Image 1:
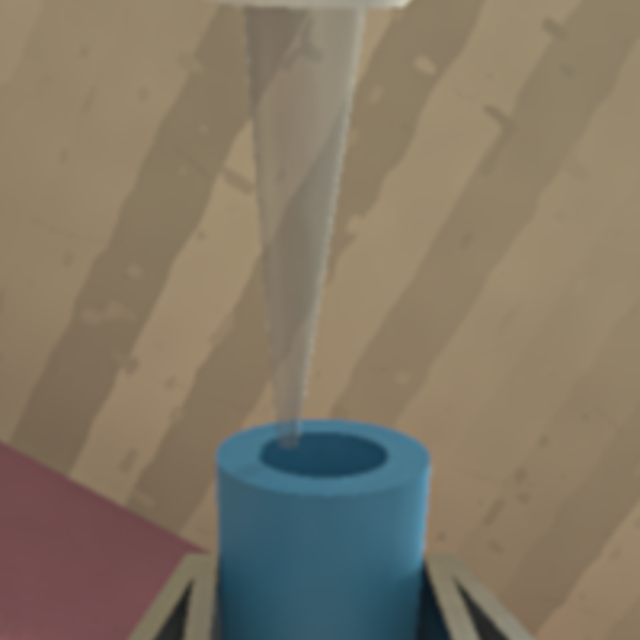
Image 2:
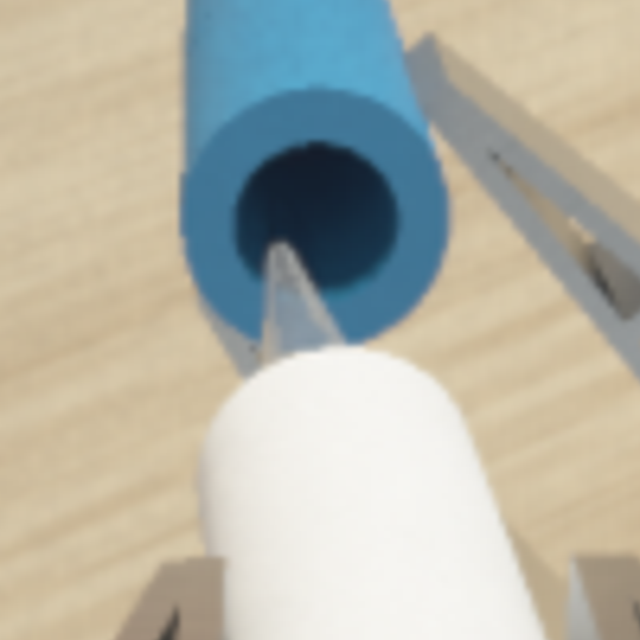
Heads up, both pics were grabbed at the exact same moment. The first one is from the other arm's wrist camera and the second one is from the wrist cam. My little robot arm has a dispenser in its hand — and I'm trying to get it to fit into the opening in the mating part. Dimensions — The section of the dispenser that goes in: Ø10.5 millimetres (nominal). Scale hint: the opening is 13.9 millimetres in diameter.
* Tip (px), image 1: [286, 443]
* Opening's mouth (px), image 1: [322, 453]
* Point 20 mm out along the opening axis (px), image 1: [328, 255]
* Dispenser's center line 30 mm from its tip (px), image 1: [299, 130]
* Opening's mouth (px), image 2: [315, 225]
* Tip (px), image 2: [279, 256]
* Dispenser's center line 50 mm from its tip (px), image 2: [350, 543]
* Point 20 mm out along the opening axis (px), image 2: [328, 312]
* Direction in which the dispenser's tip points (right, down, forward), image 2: [-0.08, -0.56, 0.82]
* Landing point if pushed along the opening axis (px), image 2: [279, 252]
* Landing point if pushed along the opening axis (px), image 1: [286, 452]

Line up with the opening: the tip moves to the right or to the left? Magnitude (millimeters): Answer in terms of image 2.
Right, 3.3 mm

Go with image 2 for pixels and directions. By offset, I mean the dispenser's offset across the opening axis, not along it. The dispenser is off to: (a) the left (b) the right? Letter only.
a

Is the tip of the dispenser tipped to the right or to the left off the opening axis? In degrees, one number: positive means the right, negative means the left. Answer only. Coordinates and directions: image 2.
-3

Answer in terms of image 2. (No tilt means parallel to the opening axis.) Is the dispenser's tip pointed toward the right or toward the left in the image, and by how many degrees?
Toward the left, 3°

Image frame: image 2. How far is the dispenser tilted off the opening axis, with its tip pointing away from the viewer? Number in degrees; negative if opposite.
-2

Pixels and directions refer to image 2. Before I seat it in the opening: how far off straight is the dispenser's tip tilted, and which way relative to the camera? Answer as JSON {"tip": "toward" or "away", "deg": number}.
{"tip": "toward", "deg": 2}

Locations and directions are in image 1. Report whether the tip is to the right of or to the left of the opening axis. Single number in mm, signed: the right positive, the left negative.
-3.8

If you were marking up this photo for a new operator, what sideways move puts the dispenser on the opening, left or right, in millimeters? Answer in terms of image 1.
Right, 3.8 mm
